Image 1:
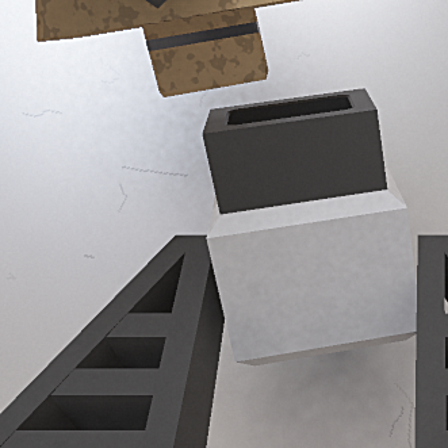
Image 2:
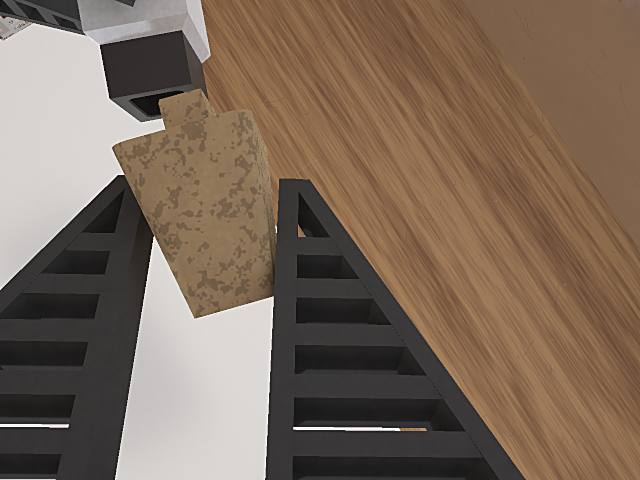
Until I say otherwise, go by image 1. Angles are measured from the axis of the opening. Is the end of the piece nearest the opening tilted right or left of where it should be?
right
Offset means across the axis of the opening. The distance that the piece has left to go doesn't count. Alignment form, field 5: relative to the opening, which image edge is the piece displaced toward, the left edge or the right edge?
Left edge
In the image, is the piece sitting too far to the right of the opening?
No
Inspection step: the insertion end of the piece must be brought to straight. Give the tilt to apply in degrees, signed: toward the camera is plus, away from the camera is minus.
-5°
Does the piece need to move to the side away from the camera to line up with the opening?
No
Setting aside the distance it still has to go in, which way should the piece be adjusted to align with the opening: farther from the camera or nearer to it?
Nearer
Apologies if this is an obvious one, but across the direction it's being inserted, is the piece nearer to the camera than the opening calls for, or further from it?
further
